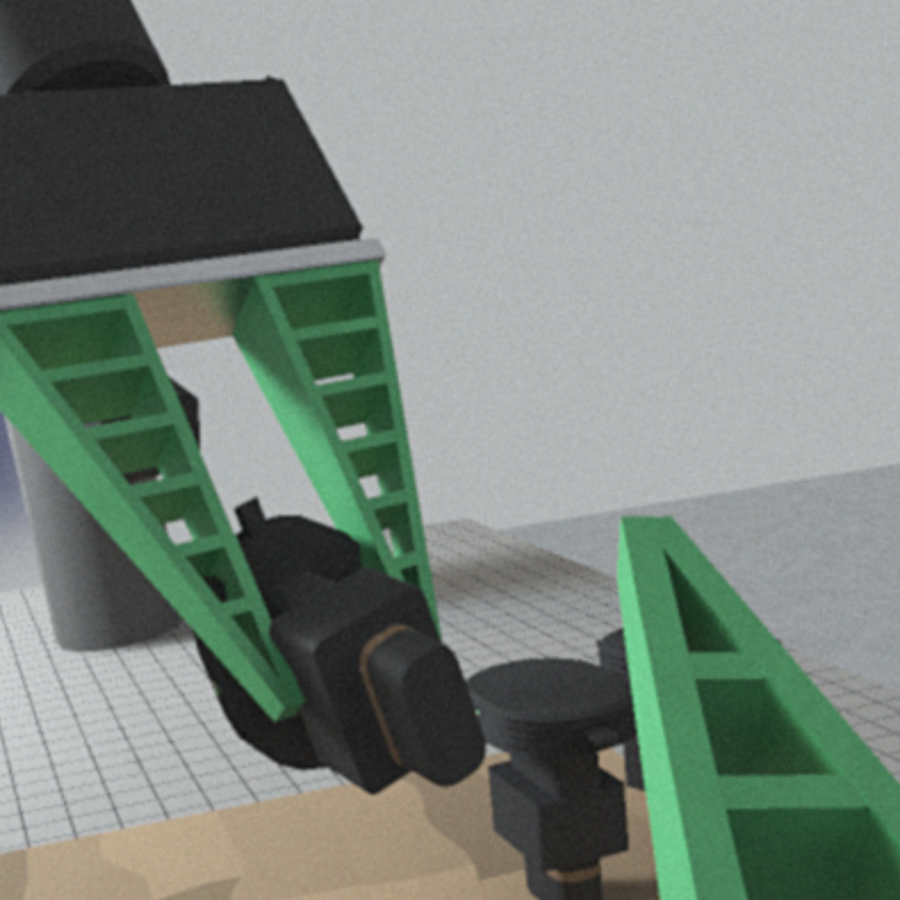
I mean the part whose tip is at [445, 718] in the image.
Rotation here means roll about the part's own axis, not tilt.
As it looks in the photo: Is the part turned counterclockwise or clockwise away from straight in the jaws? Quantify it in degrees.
15° counterclockwise
